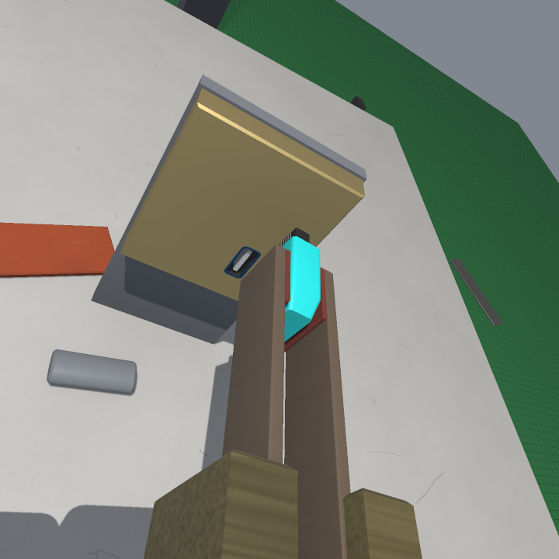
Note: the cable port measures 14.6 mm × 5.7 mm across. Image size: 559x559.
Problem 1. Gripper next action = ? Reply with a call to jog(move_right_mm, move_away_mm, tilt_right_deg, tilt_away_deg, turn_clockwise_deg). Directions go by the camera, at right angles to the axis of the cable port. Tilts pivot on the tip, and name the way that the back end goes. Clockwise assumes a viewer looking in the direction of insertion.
jog(-15.2, 19.8, 1, 1, -3)
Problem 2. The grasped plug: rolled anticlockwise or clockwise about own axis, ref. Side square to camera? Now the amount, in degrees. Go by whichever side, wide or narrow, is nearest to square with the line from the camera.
Clockwise, 33°
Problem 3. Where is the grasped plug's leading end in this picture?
x=289, y=244
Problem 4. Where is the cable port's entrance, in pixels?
x=242, y=262
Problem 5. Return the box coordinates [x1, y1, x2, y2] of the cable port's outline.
[225, 247, 259, 277]
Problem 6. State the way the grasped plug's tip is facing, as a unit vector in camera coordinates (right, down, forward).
[0.05, -0.73, 0.68]
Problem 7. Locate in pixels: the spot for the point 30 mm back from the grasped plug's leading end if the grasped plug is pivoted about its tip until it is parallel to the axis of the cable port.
x=287, y=321
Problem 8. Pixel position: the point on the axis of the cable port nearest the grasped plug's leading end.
x=239, y=282
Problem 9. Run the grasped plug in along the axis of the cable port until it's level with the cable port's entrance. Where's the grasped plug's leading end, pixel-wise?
x=290, y=224
